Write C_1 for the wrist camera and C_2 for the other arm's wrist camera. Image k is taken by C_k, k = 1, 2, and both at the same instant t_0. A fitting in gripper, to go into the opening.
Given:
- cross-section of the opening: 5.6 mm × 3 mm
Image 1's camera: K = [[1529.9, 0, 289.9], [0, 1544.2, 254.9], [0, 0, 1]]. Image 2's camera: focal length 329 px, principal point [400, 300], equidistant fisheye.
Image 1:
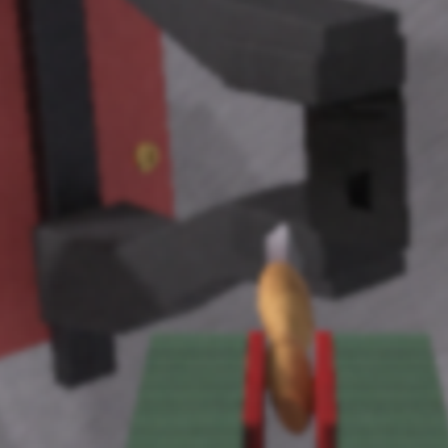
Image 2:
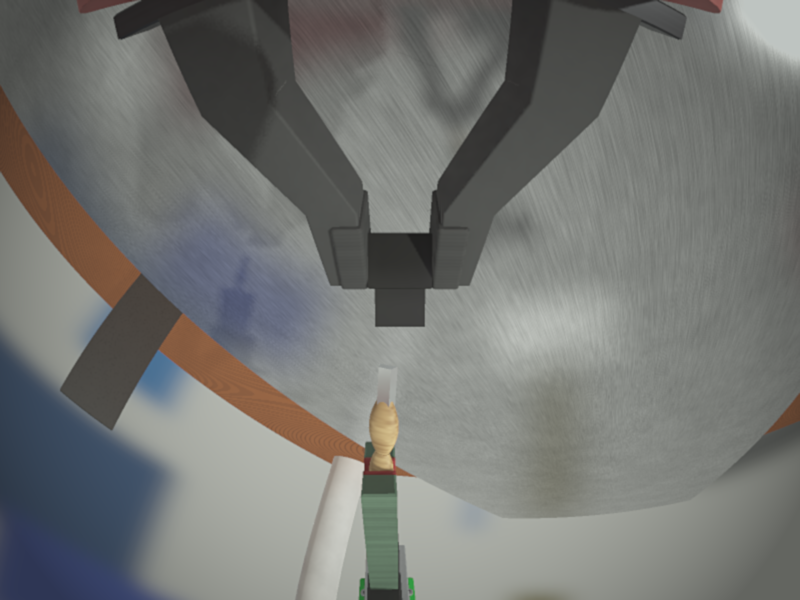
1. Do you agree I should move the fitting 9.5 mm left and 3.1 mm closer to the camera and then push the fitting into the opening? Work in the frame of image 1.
No. That move goes the wrong way. Tilt the fitting's tail end 4° closer to the camera, pivoting on its tip. Twist it 21° clockwise, as seen from its tail end. Shift the fitting 9.5 mm right and 3.1 mm closer to the camera. Then guide it straight in.
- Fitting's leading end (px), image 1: [283, 245]
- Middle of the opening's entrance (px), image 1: [359, 191]
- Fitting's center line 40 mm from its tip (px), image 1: [291, 408]
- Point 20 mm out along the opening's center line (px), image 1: [367, 243]
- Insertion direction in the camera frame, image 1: [0.00, -0.33, 0.95]
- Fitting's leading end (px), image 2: [386, 366]
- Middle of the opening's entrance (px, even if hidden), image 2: [399, 322]
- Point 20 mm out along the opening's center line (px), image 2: [399, 389]
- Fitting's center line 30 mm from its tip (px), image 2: [381, 460]
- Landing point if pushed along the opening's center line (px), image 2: [386, 331]
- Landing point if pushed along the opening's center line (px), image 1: [283, 220]
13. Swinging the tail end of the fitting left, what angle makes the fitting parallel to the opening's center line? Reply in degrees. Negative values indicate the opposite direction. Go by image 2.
-4
